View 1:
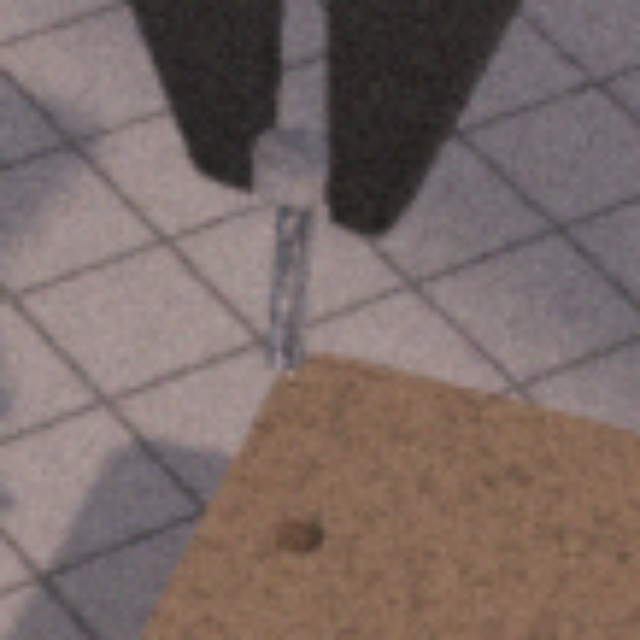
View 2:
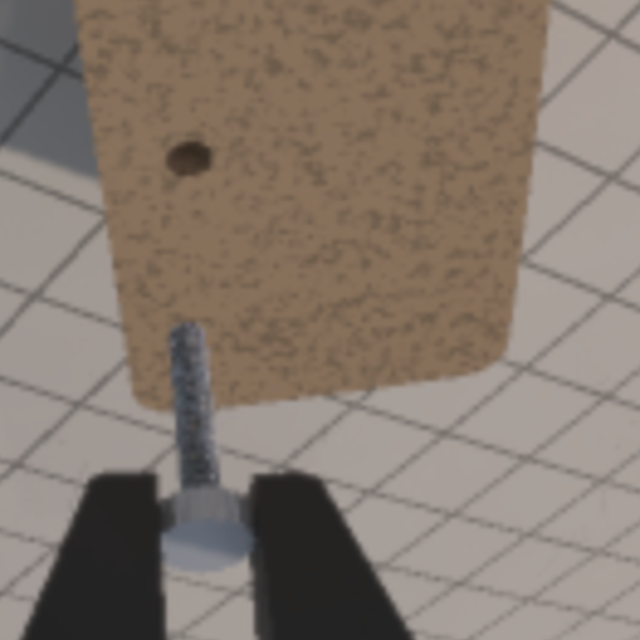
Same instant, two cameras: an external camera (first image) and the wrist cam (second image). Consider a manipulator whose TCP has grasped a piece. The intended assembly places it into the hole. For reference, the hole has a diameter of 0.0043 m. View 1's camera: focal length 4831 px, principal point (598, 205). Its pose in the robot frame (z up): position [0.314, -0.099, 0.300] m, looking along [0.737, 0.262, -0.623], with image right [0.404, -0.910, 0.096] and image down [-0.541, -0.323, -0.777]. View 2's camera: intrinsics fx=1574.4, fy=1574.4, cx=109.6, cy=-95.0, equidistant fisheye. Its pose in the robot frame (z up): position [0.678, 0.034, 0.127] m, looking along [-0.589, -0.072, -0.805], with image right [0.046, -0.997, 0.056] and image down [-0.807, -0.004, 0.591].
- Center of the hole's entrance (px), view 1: (298, 536)
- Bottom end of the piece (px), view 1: (285, 364)
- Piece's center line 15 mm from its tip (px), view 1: (296, 209)
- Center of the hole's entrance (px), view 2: (189, 159)
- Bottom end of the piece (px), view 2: (186, 333)
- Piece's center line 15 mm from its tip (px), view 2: (200, 485)
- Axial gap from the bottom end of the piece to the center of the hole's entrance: 18.5 mm
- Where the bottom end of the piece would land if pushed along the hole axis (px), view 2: (167, 167)
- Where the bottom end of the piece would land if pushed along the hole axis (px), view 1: (272, 536)
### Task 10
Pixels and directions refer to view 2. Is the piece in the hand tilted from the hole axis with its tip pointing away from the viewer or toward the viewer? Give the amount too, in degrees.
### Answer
3.4 degrees away
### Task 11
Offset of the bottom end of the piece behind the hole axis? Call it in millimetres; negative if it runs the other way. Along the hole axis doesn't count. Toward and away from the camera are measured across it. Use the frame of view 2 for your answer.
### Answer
0.8
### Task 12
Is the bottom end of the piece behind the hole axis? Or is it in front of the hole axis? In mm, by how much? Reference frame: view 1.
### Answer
0.2 mm in front
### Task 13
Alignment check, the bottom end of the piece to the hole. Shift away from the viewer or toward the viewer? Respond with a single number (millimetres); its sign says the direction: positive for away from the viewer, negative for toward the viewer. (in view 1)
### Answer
0.2
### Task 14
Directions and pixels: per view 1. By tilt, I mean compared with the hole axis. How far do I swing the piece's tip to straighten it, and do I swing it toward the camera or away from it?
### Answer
3.6°, away from the camera
